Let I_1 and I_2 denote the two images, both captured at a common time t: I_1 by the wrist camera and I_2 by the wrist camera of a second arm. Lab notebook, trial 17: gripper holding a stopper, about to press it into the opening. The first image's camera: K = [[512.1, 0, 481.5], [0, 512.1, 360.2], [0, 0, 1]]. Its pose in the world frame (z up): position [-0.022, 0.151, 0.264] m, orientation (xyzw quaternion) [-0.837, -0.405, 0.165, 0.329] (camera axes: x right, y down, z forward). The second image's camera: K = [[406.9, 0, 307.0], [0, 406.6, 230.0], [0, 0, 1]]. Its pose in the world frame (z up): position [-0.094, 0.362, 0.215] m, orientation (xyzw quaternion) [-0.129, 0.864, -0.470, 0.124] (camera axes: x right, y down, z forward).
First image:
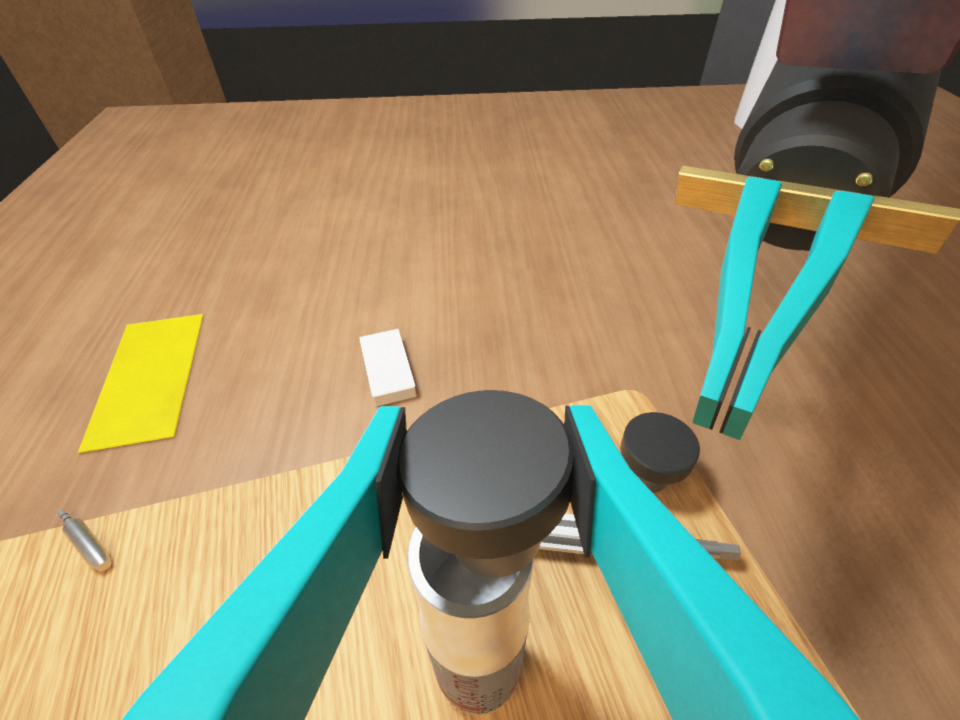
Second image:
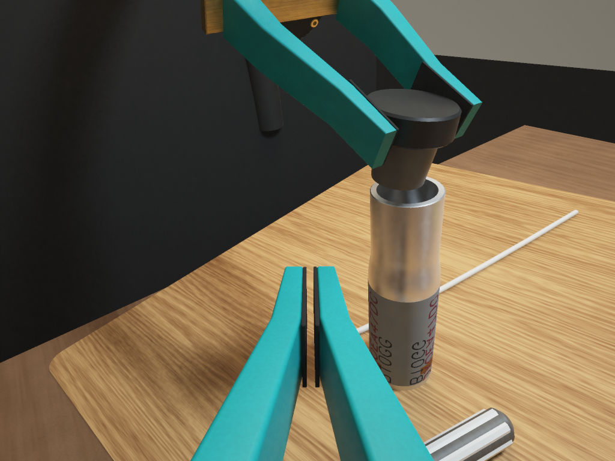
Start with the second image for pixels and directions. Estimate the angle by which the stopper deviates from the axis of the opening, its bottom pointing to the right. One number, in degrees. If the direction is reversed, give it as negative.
-9
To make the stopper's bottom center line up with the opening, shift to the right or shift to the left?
right
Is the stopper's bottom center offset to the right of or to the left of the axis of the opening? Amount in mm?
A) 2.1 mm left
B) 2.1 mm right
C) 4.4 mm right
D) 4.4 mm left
D
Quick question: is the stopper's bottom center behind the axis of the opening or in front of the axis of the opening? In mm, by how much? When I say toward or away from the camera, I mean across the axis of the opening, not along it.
5.3 mm in front
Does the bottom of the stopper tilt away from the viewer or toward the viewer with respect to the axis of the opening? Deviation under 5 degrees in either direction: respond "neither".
neither
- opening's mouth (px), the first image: (470, 550)
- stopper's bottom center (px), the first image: (496, 533)
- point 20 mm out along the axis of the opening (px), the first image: (468, 516)
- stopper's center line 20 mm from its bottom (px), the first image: (489, 487)
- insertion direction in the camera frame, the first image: [0.01, 0.69, 0.73]
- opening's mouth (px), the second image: (406, 189)
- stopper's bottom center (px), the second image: (397, 177)
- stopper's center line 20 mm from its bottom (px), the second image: (405, 135)
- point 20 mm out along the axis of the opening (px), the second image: (408, 149)
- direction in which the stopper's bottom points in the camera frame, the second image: [-0.05, 0.82, 0.57]
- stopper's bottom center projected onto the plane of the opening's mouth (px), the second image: (397, 194)
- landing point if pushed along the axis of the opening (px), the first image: (495, 547)
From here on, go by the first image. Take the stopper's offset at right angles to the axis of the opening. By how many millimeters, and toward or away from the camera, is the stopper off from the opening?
0.6 mm away from the camera.
